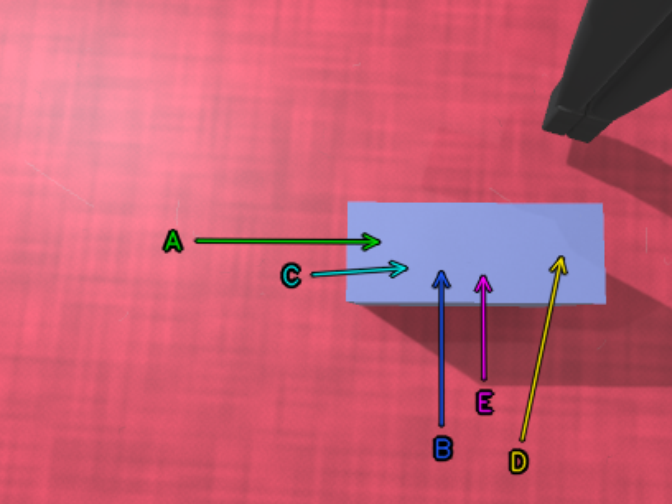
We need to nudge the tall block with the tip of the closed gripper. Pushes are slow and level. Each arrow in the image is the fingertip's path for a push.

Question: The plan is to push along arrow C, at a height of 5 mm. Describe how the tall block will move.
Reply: It slides along with almost no turn.
